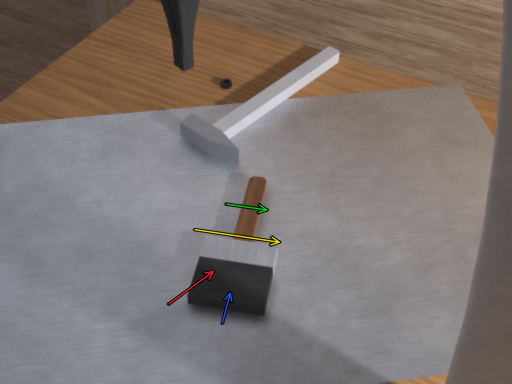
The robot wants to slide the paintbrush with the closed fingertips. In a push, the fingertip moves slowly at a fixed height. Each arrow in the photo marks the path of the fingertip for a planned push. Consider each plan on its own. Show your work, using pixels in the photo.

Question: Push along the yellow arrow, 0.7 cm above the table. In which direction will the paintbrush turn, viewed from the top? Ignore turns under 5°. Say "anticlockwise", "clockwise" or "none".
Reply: Center of mass: [239, 253]
Path: [194, 229] to [279, 242]
Looking along the push, its line passes 2.0 cm left of the center of mass.
Pushing on the left turns it clockwise.
Answer: clockwise

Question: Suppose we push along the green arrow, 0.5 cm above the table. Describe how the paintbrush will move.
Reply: Center of mass: [239, 253]
Path: [225, 204] to [266, 209]
Looking along the push, its line passes 6.2 cm left of the center of mass.
Pushing on the left turns it clockwise.
Answer: It slides, and turns clockwise by about 20° (seen from above).
